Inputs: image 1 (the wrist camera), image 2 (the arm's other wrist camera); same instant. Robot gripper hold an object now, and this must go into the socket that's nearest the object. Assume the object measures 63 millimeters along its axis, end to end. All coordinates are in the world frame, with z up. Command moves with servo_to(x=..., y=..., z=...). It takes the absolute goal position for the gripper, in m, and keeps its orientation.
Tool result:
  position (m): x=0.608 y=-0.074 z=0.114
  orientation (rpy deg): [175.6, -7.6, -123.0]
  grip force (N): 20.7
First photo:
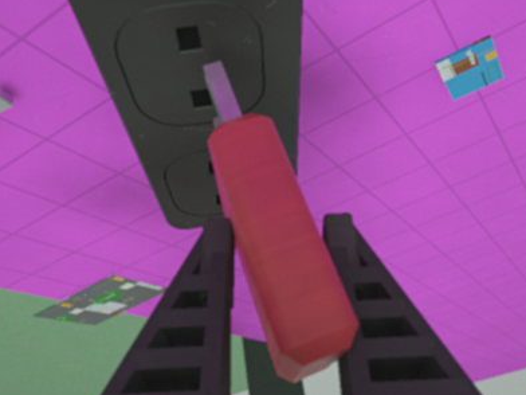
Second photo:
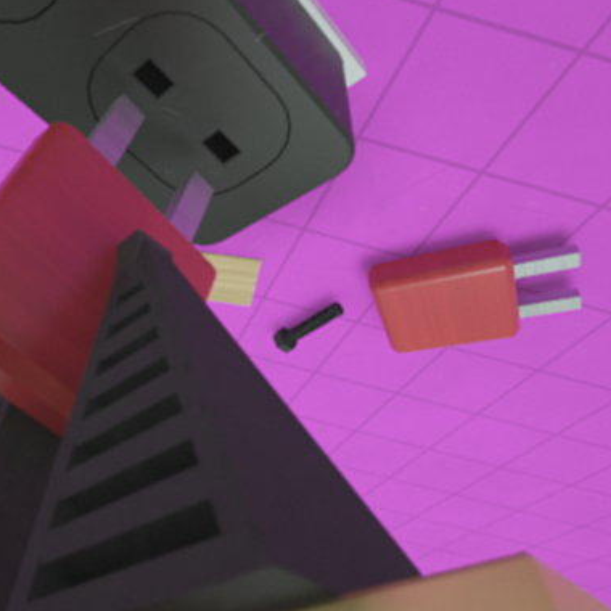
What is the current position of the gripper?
x=0.608 y=-0.074 z=0.114

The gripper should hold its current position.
servo_to(x=0.608, y=-0.074, z=0.114)

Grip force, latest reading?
20.7 N

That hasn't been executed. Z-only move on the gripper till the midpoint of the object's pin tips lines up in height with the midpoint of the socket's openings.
servo_to(x=0.608, y=-0.074, z=0.105)
